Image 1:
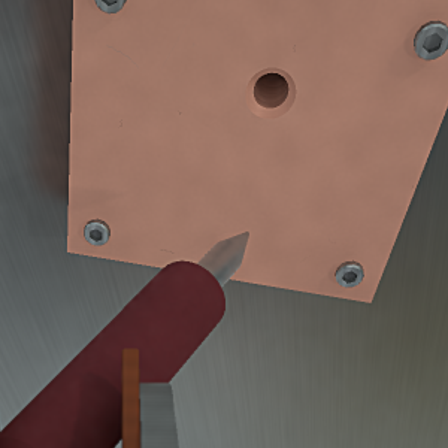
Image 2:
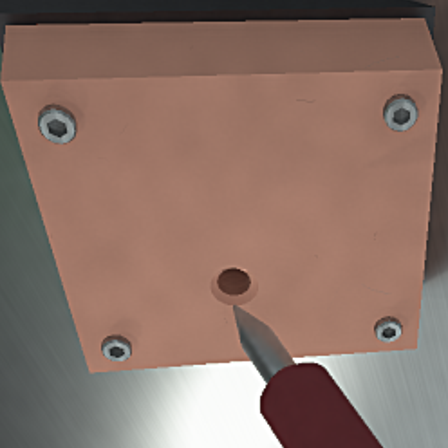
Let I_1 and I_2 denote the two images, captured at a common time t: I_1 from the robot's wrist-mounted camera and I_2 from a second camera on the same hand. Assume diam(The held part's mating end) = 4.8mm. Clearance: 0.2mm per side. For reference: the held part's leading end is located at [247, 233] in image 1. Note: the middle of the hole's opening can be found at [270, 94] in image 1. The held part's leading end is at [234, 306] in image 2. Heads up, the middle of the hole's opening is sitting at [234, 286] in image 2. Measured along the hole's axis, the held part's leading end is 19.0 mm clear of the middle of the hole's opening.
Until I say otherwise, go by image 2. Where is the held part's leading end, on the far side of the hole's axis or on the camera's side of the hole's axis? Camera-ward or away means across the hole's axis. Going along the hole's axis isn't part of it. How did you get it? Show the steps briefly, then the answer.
Image 2: tip at [234, 306], hole at [234, 286]
Image 1: tip at [247, 233], hole at [270, 94]
Let g be the gap along the axis, d the offset away from image 2's camera, and s the offset to the right in image 2
s ≈ -0.3 mm
In image 2 it looks 2.6 mm out along the axis: 0.64 g + 0.77 d = 2.6
In image 1 it looks 18.5 mm out along the axis: 0.38 g - 0.92 d - 0.09 s = 18.5
Solving: g = 18.9 mm, d = -12.3 mm
=> camera's side
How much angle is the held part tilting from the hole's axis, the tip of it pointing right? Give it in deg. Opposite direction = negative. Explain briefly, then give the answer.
Tip at [234, 306]
20 mm back along its center line: [301, 402]
If it were straight, that would be at [246, 414]
The difference has a component of 55.3 px right
At about 7.94 px/mm, that's 55.3 / 7.94 = 7.0 mm
Its rear end leans asin(7.0 / 20) = 20° that way, so its tip points left
=> -20
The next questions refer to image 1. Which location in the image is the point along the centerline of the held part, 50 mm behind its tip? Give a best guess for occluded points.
[57, 442]
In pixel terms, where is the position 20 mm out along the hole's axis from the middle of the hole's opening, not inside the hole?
[263, 157]
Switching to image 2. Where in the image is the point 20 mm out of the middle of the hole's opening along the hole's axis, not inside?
[244, 377]
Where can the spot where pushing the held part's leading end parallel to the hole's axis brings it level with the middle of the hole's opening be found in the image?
[225, 219]
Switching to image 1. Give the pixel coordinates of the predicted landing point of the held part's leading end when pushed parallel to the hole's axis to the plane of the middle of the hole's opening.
[255, 170]
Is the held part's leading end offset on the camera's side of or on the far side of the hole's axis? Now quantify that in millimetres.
far side, 12.2 mm
